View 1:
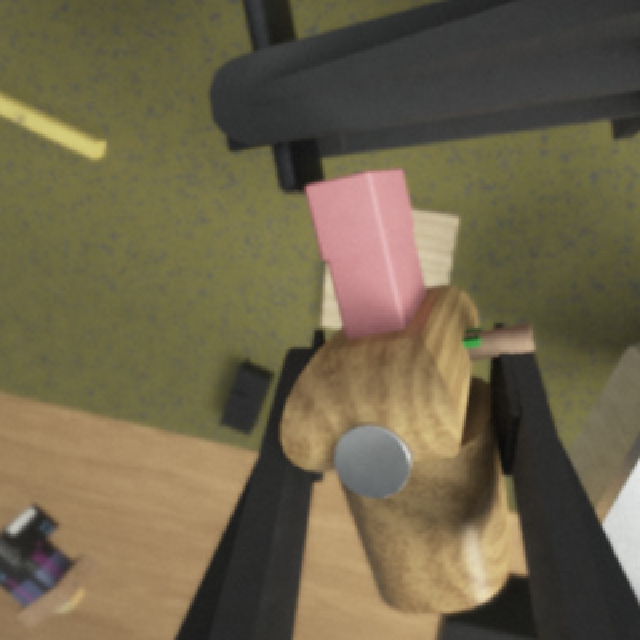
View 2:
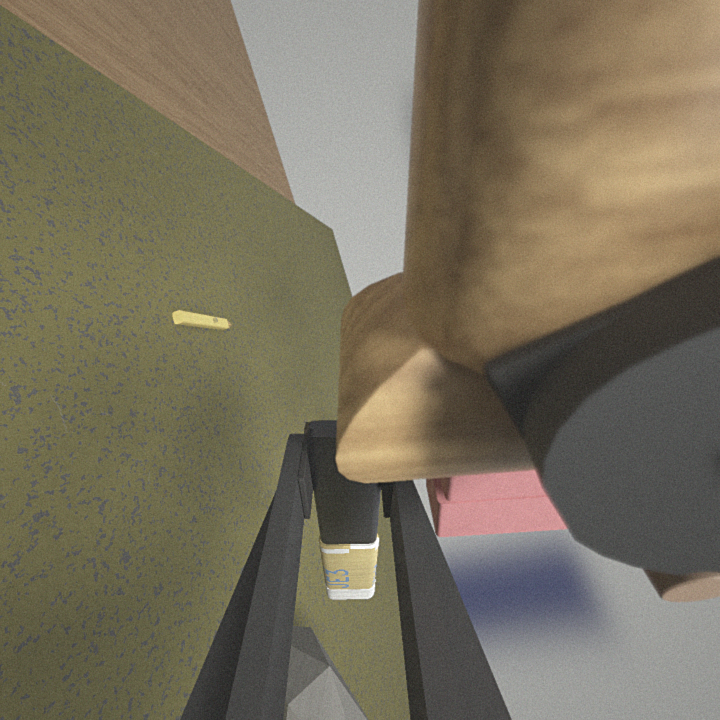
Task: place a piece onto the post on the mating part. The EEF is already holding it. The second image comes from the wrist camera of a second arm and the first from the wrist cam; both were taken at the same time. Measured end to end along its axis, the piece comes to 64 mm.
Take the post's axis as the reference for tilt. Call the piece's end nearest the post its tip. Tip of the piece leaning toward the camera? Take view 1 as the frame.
Yes
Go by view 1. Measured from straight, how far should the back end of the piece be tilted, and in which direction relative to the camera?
6.5°, toward the camera
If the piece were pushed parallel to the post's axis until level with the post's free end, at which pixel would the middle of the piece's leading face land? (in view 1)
(355, 159)
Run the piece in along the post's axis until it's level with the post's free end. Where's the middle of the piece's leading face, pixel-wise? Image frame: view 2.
(495, 511)
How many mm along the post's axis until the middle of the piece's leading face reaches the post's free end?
2.6 mm
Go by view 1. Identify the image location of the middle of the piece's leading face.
(358, 175)
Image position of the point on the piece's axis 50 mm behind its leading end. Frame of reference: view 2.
(605, 152)
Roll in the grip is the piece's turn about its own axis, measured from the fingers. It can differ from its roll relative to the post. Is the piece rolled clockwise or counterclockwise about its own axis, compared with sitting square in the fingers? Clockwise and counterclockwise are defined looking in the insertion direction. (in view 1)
Counterclockwise
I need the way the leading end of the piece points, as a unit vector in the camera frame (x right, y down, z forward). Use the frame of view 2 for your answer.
[0.12, 0.78, 0.62]
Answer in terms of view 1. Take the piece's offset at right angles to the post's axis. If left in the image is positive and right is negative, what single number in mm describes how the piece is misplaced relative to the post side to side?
-9.8 mm
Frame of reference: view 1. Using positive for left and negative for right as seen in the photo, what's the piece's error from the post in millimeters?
-9.8 mm
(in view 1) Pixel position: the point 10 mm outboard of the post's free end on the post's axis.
(315, 241)
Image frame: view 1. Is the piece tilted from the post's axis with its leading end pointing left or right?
Left
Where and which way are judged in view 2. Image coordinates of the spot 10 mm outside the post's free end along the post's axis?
(344, 391)
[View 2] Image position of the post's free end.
(345, 424)
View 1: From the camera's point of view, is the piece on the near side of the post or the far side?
The near side.
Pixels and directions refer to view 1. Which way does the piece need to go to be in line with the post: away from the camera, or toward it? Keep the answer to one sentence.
It needs to go away from the camera.
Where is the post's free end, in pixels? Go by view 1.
(305, 194)
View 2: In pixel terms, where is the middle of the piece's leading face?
(500, 503)
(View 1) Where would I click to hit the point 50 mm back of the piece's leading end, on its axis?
(427, 473)
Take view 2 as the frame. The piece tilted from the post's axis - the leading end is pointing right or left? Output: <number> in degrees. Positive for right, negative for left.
6.5
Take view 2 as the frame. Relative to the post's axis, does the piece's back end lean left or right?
Left
